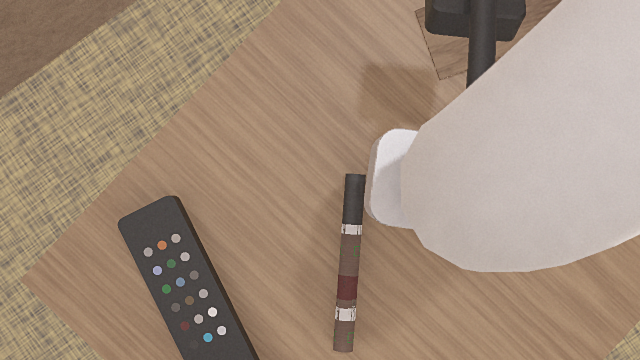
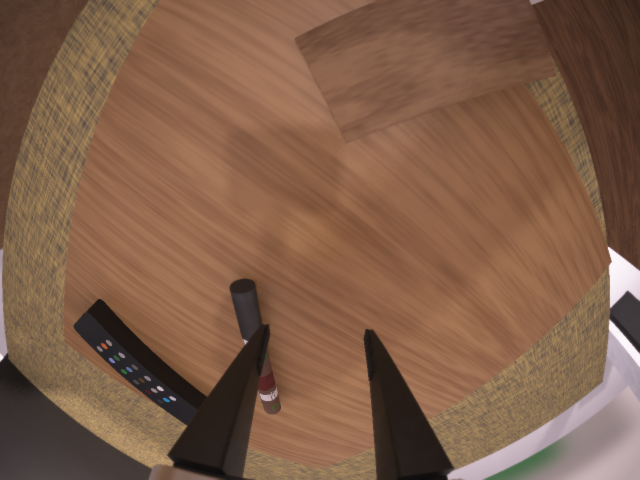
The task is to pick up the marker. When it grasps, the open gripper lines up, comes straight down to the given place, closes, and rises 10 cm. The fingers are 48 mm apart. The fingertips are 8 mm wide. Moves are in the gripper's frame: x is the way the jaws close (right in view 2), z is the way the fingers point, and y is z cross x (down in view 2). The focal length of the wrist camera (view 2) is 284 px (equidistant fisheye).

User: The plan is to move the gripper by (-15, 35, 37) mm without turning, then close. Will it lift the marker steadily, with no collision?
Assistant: No.

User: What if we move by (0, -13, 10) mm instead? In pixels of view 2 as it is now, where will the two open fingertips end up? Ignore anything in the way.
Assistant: (271, 296) and (365, 301)

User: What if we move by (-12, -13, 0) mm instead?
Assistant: (244, 307) and (343, 314)

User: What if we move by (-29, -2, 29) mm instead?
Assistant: (231, 288) and (310, 294)

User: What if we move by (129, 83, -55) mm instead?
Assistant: (471, 469) and (525, 453)

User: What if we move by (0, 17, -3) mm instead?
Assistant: (271, 356) and (360, 360)

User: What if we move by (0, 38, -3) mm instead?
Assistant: (273, 377) and (355, 381)

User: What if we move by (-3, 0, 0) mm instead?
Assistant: (263, 328) and (358, 333)
